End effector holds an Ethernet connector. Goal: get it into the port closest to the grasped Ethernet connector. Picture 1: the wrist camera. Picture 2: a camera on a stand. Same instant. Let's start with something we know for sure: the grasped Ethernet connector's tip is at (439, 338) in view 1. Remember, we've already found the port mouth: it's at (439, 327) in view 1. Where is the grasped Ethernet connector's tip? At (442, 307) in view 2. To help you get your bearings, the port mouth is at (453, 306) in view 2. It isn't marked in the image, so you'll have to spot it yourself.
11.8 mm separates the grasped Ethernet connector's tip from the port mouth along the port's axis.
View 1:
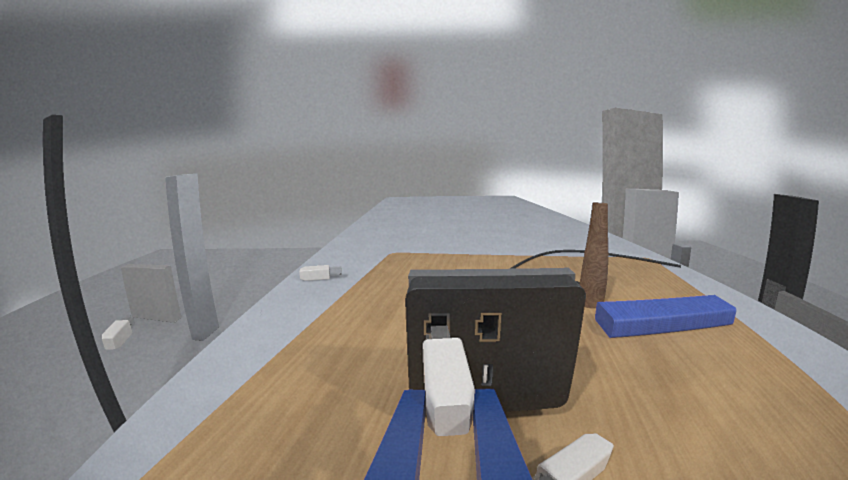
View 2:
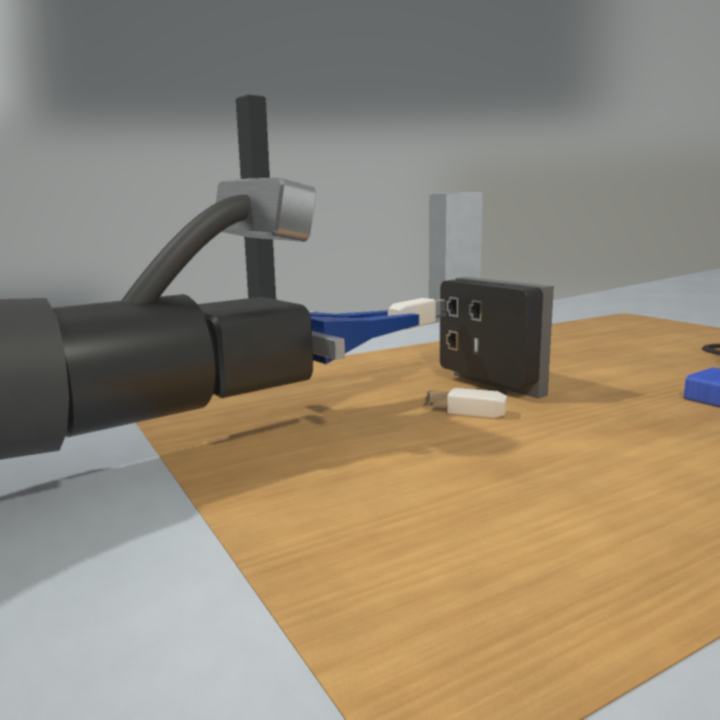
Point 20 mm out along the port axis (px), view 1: (437, 350)
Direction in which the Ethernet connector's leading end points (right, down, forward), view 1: [-0.03, -0.22, 0.97]
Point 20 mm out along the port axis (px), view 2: (433, 310)
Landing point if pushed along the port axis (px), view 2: (454, 305)
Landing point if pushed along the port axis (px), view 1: (440, 325)

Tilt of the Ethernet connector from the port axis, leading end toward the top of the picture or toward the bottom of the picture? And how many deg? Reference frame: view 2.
Up, 2°

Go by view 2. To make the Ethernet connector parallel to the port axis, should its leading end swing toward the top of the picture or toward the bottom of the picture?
Down

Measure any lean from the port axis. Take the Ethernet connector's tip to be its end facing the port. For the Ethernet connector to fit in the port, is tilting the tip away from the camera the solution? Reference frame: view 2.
No

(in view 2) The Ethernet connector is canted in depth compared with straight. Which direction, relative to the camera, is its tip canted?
Away from the camera

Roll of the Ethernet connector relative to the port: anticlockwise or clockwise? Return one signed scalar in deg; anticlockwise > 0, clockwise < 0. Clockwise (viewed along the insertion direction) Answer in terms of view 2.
1

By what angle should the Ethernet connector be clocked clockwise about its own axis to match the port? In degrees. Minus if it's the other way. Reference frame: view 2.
1

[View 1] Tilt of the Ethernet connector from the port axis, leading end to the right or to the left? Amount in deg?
Left, 6°

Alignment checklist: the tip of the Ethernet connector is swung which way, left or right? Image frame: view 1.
left
